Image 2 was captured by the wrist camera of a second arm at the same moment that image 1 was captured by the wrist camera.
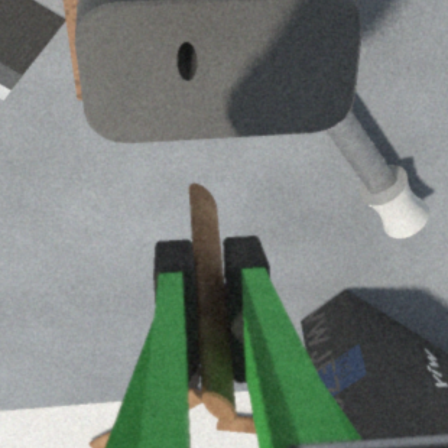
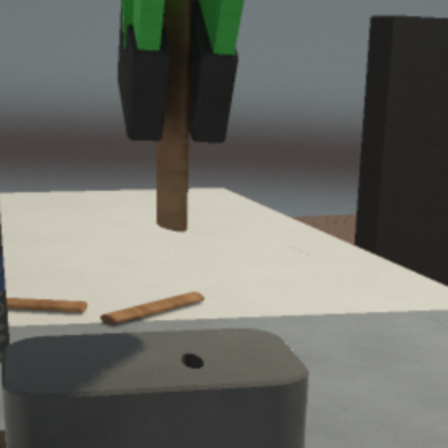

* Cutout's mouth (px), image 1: [187, 61]
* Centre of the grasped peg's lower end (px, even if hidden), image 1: [202, 197]
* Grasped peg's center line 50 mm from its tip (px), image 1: [219, 403]
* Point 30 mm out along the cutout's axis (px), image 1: [196, 154]
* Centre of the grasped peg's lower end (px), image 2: [171, 228]
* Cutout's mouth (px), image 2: [192, 361]
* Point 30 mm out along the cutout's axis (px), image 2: [192, 208]
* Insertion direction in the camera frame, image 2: [-0.04, 0.93, 0.38]
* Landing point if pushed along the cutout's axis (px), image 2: [171, 335]
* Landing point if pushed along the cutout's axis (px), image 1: [195, 126]
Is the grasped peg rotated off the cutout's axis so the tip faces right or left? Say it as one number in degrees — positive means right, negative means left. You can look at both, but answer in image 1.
1
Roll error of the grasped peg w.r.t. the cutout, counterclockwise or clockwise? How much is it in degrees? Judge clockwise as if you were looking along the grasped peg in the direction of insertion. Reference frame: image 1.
Counterclockwise, 27 degrees
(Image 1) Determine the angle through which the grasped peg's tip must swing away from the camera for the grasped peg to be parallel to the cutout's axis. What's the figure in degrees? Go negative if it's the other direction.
-1
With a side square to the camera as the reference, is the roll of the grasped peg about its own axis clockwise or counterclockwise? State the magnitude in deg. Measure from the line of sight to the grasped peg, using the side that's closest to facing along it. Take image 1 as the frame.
Counterclockwise, 25 degrees
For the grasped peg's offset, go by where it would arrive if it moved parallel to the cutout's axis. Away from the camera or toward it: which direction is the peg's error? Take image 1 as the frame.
Away from the camera.
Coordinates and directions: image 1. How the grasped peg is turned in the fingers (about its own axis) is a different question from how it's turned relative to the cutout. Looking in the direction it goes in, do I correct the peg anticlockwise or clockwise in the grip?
clockwise
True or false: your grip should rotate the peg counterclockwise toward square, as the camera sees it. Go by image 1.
False
